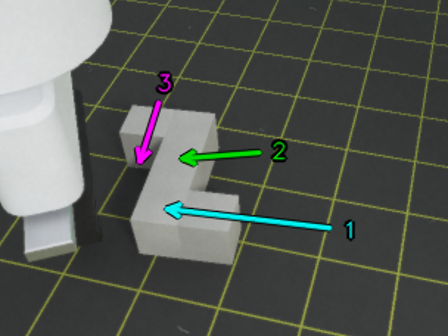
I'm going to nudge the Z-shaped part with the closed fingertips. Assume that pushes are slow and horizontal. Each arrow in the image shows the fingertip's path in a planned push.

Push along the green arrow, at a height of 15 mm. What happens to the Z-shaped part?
It slides, and turns counterclockwise by about 25° (seen from above).
